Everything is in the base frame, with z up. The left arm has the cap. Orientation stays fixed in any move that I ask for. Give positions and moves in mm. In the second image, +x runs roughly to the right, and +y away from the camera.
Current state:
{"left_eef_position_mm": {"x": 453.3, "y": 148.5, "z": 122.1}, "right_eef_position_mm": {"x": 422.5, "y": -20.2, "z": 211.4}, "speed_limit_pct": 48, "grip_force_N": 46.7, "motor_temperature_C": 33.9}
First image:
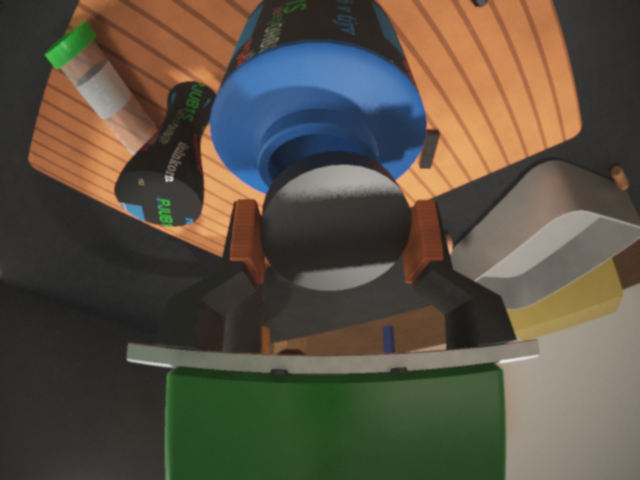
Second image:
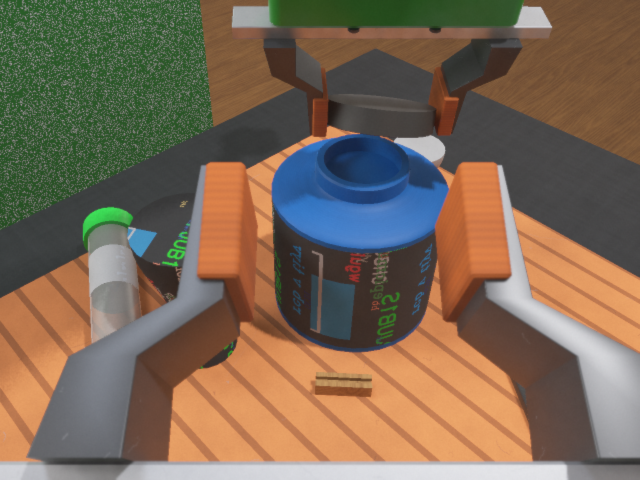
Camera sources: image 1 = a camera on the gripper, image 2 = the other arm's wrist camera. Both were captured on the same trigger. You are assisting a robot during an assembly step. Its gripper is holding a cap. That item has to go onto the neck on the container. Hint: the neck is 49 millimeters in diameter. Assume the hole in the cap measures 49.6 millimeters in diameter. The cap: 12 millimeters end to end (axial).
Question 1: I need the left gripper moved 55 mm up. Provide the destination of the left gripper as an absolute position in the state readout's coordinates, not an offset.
{"x": 453.3, "y": 148.5, "z": 177.1}
